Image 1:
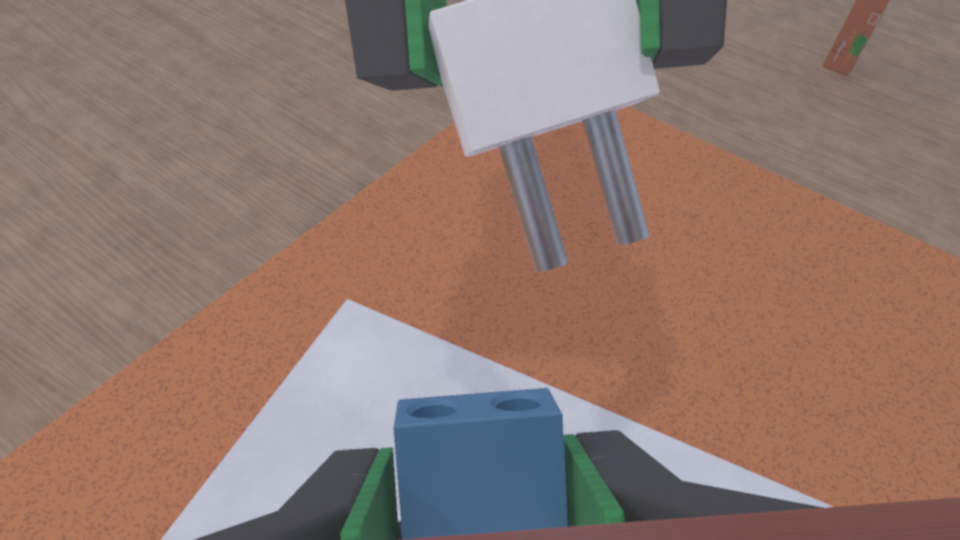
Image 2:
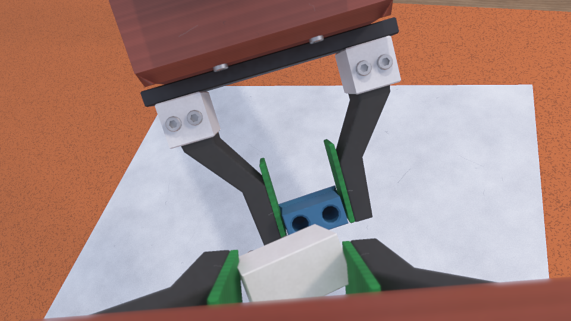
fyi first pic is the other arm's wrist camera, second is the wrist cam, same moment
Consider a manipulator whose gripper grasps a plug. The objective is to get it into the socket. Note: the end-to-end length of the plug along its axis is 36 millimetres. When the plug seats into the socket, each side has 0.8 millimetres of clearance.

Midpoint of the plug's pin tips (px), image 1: (592, 253)
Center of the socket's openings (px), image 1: (475, 404)
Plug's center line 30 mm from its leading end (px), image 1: (531, 39)
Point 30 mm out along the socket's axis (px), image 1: (462, 192)
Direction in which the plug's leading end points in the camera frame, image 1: [0.30, 0.94, 0.14]
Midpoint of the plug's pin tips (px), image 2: (269, 249)
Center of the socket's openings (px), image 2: (315, 219)
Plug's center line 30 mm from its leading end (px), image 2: (293, 273)
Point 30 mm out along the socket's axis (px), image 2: (323, 238)
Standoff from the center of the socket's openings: 20.5 mm
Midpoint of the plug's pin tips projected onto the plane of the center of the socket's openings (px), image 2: (271, 235)
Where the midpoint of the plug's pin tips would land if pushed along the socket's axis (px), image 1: (597, 394)

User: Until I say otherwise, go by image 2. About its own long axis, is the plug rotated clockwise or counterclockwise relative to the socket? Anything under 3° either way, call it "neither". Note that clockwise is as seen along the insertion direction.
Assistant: neither

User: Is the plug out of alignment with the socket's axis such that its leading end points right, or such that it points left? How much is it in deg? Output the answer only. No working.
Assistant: Left, 13°

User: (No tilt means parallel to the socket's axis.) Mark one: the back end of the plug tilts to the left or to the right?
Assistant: right

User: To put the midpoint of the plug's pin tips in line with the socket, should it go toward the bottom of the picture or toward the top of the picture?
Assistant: Up

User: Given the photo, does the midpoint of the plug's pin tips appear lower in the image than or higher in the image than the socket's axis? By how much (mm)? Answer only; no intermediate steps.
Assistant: Lower, 5.9 mm

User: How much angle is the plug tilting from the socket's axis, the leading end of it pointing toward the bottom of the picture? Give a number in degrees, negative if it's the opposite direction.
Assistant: 4

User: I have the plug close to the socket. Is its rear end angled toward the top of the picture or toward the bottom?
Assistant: Top

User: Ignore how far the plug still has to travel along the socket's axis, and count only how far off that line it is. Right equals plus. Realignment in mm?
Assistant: 16.6 mm

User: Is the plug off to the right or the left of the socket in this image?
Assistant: The left

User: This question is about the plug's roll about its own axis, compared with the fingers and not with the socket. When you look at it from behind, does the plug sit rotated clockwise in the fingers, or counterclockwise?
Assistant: counterclockwise

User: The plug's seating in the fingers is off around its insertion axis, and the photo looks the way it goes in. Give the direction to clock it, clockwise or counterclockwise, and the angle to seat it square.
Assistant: clockwise, 16°
